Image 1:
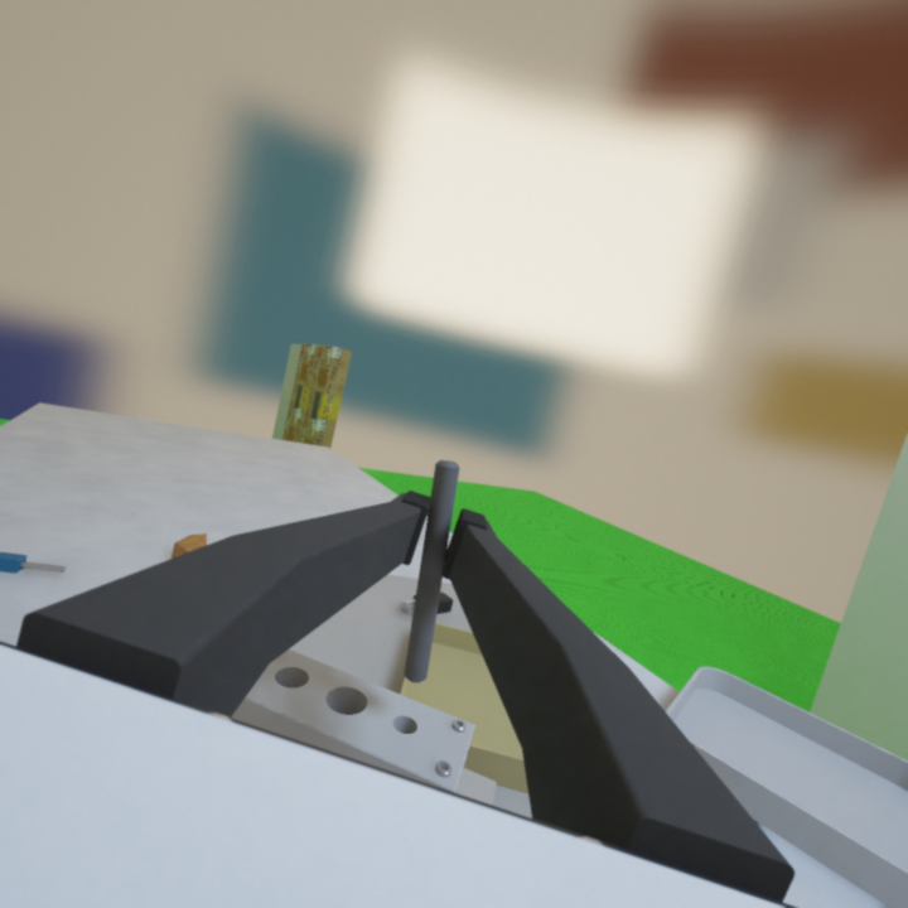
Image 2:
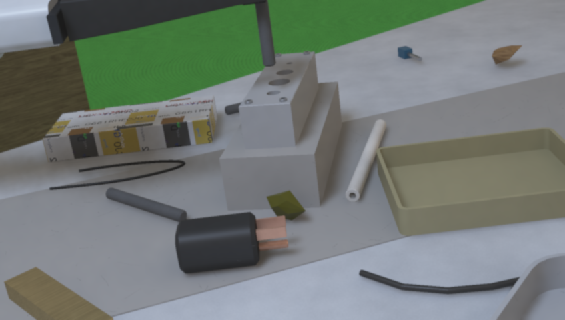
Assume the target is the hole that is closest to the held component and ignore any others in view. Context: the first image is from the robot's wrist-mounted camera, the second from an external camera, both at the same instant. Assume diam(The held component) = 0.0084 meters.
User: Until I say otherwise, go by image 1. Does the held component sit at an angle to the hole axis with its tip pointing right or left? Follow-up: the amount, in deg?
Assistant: 5° right
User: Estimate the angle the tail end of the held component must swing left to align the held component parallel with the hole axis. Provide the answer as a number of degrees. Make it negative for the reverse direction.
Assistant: -5
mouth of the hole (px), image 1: [405, 724]
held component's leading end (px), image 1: [415, 678]
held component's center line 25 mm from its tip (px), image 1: [425, 611]
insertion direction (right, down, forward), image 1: [-0.24, 0.97, 0.10]
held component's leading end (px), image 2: [269, 65]
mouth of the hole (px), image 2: [273, 92]
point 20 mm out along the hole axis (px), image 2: [269, 63]
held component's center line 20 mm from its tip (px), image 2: [265, 35]
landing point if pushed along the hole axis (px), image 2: [273, 92]
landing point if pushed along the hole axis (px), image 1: [403, 724]
